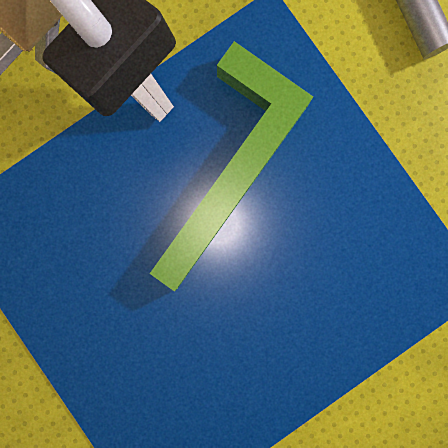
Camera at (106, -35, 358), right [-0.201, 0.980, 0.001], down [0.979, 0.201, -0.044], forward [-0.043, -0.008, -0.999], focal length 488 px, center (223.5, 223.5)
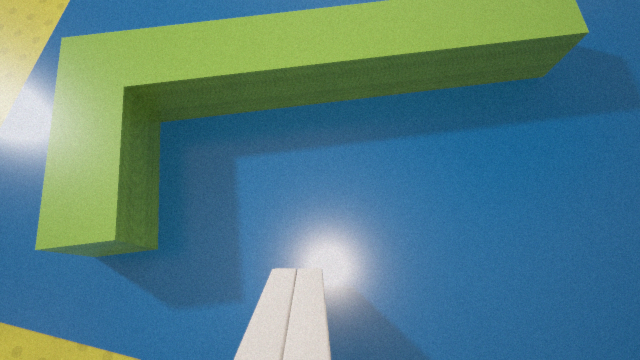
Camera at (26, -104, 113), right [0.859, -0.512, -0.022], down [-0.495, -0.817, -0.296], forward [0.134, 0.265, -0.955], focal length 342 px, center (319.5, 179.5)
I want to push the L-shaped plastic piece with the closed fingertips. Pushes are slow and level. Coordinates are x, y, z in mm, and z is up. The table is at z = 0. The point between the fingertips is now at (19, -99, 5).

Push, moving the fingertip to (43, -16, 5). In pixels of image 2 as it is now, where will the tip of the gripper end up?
(244, 53)

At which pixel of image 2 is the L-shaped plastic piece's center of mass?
(278, 82)

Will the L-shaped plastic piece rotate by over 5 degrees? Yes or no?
Yes
